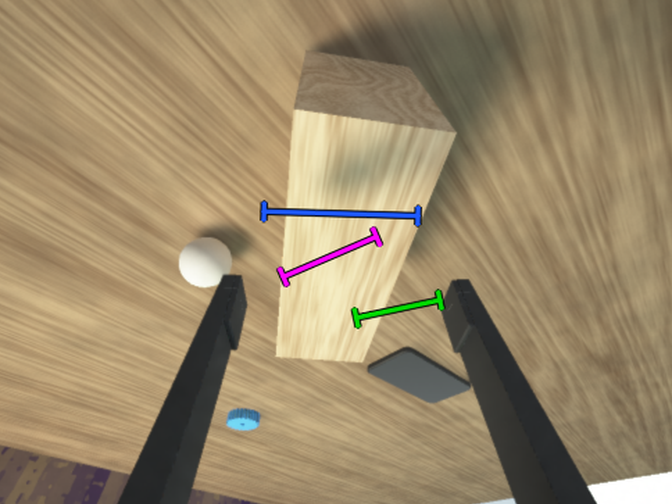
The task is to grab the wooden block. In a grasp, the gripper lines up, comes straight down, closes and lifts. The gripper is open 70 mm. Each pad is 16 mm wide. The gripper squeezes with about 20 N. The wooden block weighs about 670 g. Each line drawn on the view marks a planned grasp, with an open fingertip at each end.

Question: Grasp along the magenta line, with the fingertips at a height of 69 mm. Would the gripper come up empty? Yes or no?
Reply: Yes
